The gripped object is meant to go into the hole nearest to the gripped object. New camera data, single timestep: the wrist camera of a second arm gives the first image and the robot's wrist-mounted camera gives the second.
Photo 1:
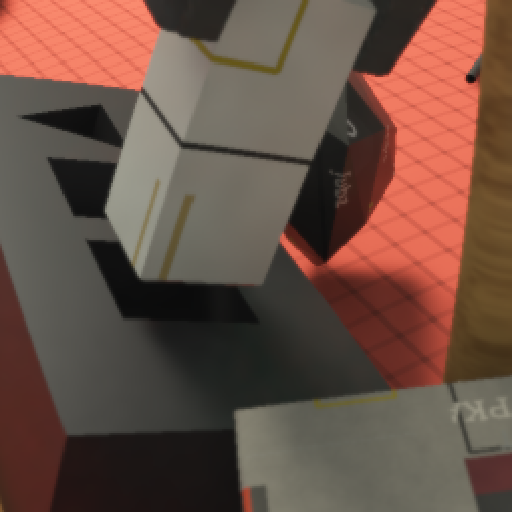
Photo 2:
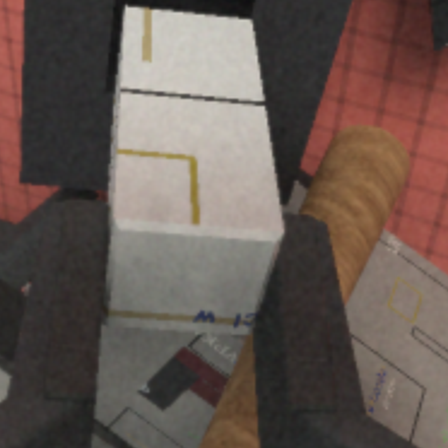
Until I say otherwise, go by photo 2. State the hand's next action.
It's lined up and straight, so guide it straight in.
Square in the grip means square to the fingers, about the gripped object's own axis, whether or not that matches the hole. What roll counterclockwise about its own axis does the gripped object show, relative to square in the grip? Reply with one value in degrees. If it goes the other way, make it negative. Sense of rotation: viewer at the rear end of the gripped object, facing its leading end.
-1
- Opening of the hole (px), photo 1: (170, 279)
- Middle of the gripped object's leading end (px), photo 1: (180, 251)
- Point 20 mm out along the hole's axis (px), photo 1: (203, 181)
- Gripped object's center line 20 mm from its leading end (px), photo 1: (214, 151)
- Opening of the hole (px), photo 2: (177, 46)
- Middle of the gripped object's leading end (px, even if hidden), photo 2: (180, 61)
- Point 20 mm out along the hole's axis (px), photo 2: (179, 111)
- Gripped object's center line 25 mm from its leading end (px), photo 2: (182, 150)
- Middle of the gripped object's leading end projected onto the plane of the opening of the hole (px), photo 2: (179, 44)
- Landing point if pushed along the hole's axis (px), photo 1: (171, 278)
